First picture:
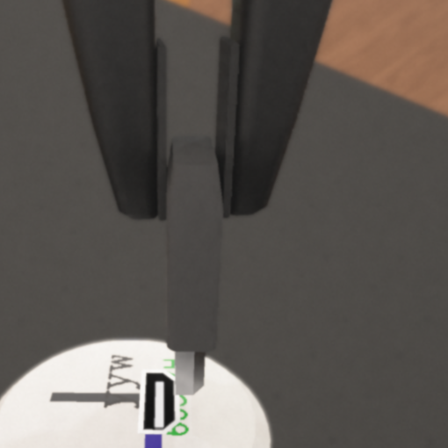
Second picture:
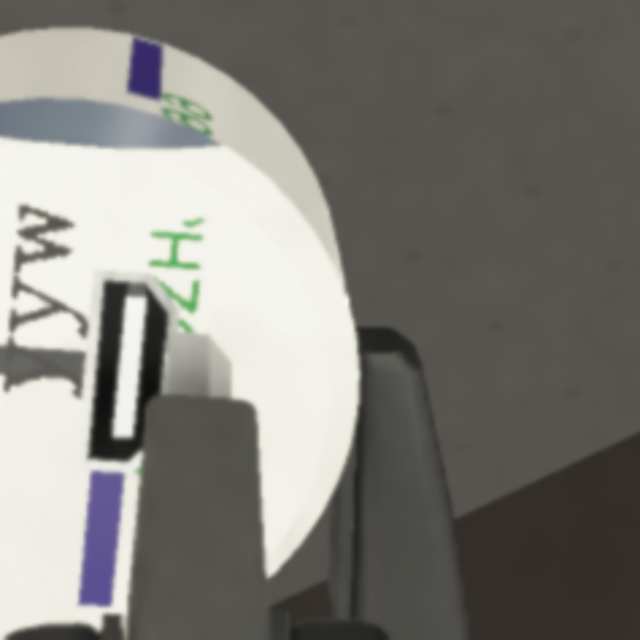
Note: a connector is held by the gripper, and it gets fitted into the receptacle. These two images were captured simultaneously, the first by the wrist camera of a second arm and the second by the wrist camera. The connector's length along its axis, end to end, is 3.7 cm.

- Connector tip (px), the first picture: (188, 365)
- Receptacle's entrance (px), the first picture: (159, 399)
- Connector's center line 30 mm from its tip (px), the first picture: (192, 196)
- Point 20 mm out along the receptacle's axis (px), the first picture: (159, 294)
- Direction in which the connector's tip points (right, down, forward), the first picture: [0.02, 0.90, 0.44]
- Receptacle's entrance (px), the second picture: (129, 372)
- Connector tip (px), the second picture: (192, 418)
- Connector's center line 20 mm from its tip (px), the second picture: (191, 618)
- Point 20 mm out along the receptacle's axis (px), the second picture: (117, 530)
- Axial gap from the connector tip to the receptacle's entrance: 7 mm
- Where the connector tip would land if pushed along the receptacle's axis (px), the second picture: (192, 373)
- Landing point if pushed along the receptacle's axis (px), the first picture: (187, 398)
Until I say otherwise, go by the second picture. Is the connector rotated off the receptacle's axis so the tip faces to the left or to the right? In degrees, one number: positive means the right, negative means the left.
0
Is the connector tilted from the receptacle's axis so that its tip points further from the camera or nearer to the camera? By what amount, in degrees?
Nearer, 4 degrees
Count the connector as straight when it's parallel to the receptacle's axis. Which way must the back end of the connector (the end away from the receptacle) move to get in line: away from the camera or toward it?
Toward it
